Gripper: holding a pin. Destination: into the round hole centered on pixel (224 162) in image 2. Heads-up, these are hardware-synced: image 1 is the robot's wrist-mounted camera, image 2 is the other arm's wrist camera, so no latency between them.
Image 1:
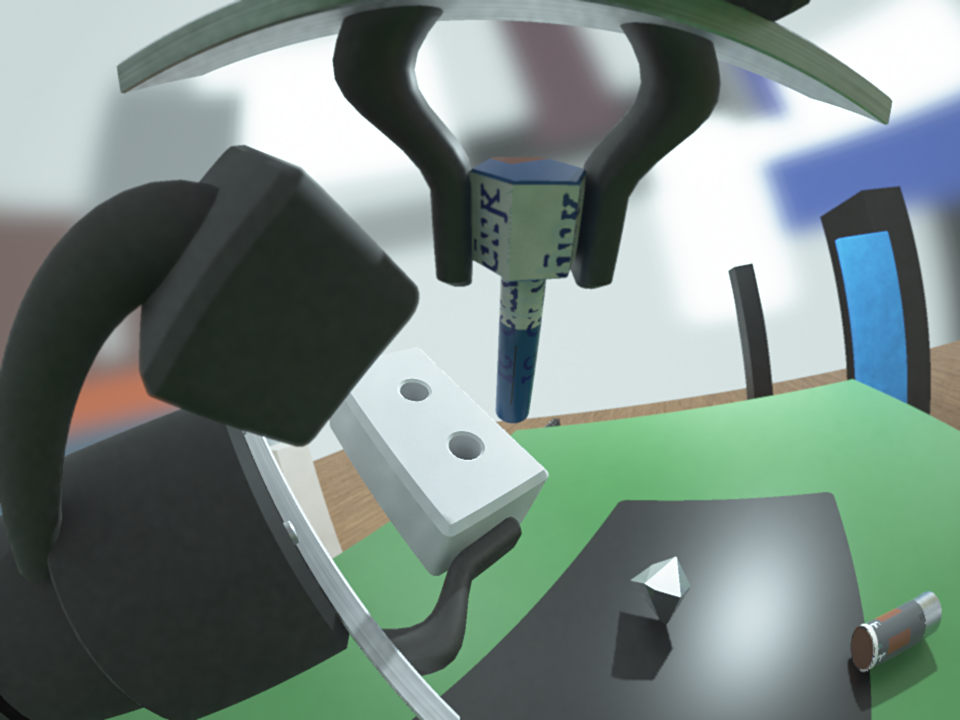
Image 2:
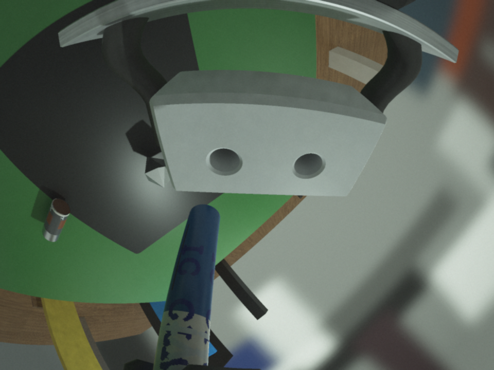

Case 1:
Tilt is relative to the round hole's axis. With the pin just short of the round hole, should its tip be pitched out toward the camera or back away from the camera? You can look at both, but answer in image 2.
Out toward the camera
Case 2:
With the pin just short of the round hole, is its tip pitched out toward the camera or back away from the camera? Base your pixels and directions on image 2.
Back away from the camera
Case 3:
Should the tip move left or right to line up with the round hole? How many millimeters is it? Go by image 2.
Right, 3.2 mm
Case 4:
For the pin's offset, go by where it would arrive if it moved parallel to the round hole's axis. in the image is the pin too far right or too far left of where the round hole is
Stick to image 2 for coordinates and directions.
too far left
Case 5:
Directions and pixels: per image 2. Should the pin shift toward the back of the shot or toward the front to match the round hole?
Toward the front
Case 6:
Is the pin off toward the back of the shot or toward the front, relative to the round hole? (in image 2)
Toward the back
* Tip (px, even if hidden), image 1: (512, 411)
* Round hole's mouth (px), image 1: (465, 445)
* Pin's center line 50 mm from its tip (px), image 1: (527, 223)
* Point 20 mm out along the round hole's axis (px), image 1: (482, 388)
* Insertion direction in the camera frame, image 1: [-0.22, 0.81, 0.54]
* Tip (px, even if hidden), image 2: (205, 215)
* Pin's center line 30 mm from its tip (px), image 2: (186, 319)
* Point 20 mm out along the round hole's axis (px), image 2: (216, 221)
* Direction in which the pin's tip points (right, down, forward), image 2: [-0.03, -0.53, 0.85]
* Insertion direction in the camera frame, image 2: [0.00, -0.74, 0.68]
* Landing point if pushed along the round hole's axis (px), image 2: (210, 181)
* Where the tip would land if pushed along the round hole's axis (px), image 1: (499, 445)
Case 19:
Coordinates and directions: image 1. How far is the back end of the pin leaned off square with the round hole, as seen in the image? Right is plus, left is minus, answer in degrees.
-10°
